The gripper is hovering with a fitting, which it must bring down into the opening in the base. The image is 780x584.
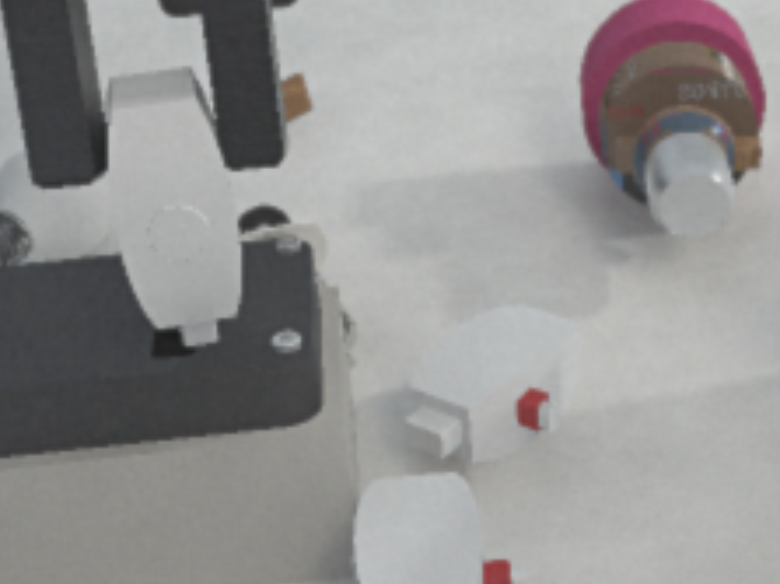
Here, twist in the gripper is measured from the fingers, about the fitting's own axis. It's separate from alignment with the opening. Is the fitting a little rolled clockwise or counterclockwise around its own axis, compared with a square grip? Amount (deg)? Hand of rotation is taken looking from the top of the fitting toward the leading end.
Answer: Can't tell exactly from this view: somewhere between 16.0° clockwise and 12.0° counterclockwise. I'd look again from closer, or from another side.
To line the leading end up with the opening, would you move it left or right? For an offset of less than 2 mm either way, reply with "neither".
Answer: Left
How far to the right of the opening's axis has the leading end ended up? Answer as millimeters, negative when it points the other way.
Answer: 5.2
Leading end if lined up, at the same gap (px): (175, 338)
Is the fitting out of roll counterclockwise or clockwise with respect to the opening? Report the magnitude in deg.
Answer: Can't tell exactly from this view: probably between 0.0° and 28.0° counterclockwise. I'd look again from closer, or from another side.
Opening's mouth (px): (175, 339)
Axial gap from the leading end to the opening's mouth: 0.1 mm
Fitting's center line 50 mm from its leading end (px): (154, 104)
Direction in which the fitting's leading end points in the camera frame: [0.06, 0.83, 0.55]
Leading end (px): (199, 330)
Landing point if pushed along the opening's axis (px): (199, 331)
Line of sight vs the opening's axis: 60.4°
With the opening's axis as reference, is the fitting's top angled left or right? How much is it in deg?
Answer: 0.0°
